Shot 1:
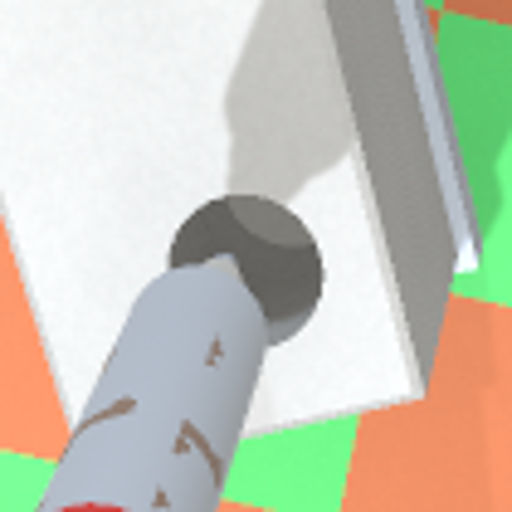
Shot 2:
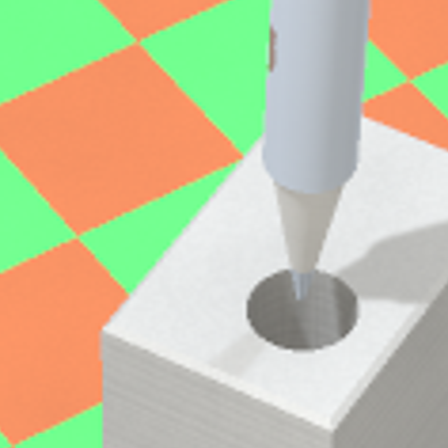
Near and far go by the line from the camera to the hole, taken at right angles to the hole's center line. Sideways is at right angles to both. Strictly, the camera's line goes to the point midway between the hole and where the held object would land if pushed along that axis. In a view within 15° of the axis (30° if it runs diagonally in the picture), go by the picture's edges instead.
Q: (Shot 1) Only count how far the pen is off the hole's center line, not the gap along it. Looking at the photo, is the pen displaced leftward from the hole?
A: Yes

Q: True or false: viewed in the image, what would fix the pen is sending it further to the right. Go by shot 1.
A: True

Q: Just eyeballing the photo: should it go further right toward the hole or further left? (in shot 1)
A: It should go further right.
